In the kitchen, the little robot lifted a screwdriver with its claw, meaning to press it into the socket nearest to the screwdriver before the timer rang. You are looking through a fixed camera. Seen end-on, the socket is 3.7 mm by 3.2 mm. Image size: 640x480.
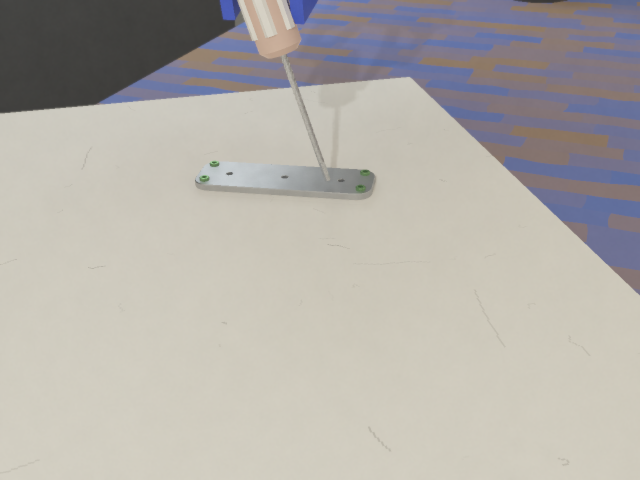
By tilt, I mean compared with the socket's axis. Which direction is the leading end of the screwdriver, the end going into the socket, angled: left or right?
right

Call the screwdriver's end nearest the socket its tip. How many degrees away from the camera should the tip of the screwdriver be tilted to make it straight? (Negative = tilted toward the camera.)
6.8°

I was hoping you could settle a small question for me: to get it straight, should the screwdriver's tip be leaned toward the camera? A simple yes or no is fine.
No

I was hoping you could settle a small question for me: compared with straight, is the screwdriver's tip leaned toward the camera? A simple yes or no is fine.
Yes

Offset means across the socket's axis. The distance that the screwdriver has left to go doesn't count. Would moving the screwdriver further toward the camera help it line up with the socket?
No

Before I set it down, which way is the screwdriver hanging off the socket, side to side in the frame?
Left
